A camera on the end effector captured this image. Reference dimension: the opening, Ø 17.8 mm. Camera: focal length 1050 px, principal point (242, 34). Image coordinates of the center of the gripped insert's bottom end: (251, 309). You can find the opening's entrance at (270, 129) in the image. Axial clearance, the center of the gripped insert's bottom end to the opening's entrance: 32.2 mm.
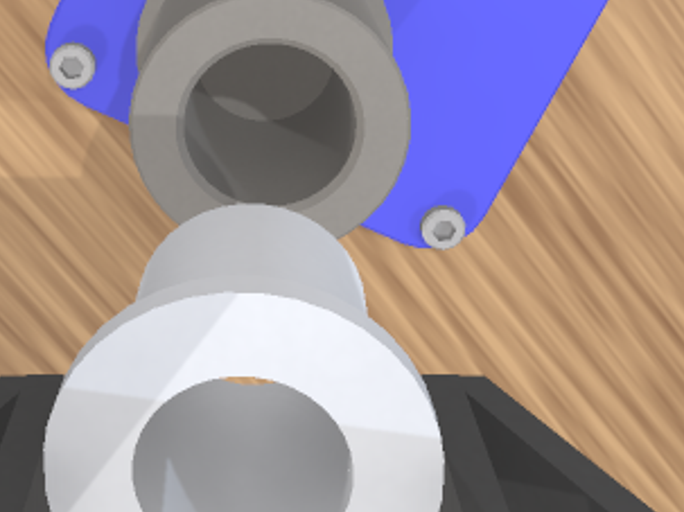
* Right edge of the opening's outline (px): (357, 125)
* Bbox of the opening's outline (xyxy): [183, 45, 356, 209]
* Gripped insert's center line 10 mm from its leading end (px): (247, 387)
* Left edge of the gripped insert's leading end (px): (138, 312)
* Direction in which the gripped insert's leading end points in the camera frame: [0.03, -0.24, 0.97]
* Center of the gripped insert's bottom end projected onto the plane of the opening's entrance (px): (248, 149)
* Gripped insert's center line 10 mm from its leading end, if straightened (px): (252, 389)
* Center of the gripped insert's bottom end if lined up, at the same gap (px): (281, 282)
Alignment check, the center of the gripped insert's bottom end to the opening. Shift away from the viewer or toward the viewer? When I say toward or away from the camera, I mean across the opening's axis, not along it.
Toward
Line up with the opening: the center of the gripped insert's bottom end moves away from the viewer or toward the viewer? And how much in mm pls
2.1 mm toward
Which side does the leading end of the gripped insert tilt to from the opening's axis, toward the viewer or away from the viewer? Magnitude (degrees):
1.0° away
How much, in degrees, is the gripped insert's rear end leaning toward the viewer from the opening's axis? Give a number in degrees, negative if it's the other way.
1.0
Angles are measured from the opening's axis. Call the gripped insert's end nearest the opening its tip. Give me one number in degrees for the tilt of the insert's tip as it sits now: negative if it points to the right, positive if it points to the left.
-1.9°
